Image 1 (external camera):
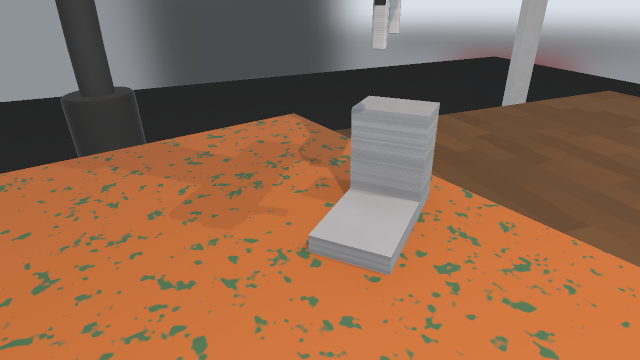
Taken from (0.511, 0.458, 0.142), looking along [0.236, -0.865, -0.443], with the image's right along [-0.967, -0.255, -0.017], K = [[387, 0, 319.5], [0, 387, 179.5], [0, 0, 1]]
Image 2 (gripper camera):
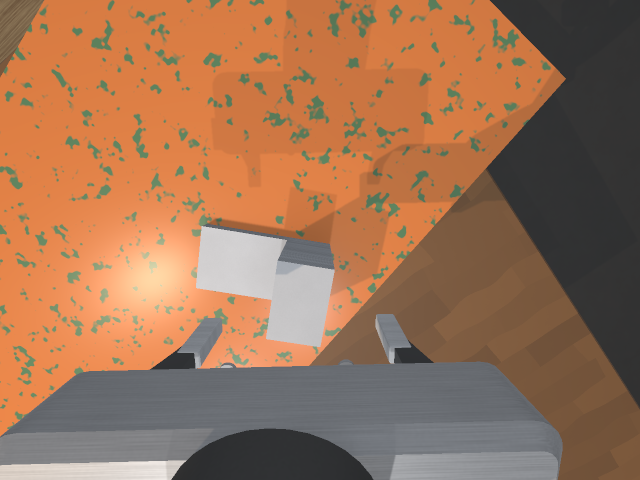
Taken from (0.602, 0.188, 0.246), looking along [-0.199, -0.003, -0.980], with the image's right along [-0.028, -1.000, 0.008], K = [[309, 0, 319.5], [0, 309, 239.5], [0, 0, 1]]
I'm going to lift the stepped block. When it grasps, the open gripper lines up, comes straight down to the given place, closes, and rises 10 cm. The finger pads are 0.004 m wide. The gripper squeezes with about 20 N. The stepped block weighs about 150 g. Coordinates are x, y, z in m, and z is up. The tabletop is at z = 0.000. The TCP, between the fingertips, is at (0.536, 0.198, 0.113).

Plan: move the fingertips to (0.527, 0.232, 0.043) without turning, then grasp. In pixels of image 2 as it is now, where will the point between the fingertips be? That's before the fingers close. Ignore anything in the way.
(256, 289)

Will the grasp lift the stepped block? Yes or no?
No

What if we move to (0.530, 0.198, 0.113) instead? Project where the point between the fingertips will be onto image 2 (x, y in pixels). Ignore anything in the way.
(299, 334)

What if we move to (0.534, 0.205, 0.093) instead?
(288, 309)

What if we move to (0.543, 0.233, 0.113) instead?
(223, 311)

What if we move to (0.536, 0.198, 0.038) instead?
(305, 273)

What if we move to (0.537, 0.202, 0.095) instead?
(294, 304)

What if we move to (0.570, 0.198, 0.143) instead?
(289, 272)

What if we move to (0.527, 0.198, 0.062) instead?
(304, 299)
